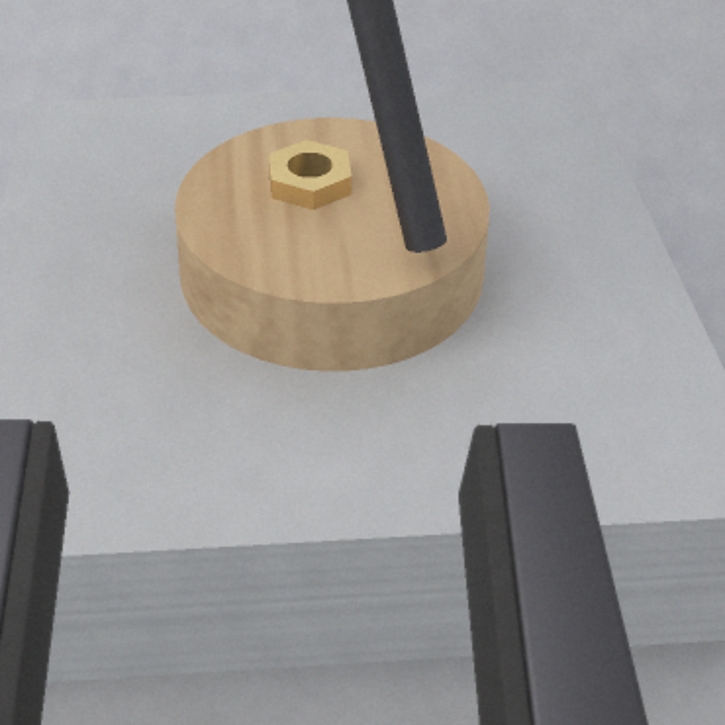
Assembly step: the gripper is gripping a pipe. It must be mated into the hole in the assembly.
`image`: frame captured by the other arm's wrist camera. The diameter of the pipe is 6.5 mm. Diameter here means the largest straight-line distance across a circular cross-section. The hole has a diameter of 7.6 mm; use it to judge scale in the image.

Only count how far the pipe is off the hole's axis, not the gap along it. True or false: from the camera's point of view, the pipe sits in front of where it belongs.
True
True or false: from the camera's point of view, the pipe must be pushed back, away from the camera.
True
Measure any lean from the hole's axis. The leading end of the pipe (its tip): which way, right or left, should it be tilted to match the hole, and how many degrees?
Left, 14°
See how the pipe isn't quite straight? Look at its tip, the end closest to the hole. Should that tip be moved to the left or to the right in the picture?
Left
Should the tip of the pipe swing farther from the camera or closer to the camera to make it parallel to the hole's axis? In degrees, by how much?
15 deg farther
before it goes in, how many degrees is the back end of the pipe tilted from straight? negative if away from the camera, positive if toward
-15°
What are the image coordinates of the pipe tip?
(426, 243)
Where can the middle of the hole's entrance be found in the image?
(309, 164)
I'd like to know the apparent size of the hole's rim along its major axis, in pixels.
45
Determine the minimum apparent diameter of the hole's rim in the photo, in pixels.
25
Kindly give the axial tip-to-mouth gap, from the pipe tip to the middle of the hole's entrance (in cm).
0.1
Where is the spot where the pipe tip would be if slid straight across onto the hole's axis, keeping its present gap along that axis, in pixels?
(309, 158)
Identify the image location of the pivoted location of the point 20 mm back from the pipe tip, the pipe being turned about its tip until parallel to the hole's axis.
(432, 132)
